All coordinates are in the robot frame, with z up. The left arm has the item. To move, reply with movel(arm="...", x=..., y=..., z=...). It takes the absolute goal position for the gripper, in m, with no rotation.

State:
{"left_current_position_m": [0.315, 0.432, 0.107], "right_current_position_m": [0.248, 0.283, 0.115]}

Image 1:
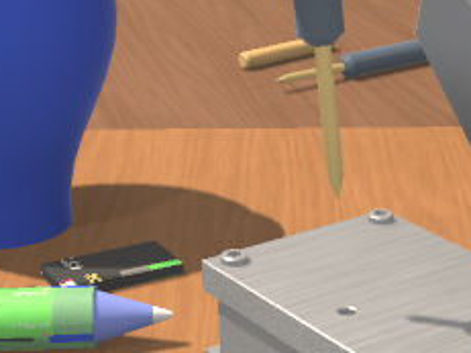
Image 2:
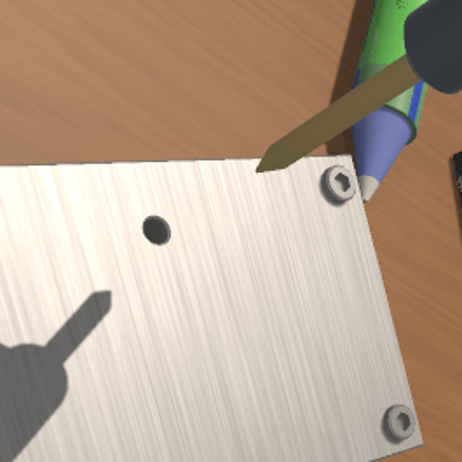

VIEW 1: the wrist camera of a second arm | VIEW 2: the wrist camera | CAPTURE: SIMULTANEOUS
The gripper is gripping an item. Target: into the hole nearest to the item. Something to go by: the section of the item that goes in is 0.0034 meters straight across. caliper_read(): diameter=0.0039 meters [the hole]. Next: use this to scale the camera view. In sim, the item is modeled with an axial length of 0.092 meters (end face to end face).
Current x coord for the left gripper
0.315

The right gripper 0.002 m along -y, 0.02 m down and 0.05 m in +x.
movel(arm="right", x=0.298, y=0.281, z=0.095)

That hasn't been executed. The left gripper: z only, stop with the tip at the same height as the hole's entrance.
movel(arm="left", x=0.315, y=0.432, z=0.081)
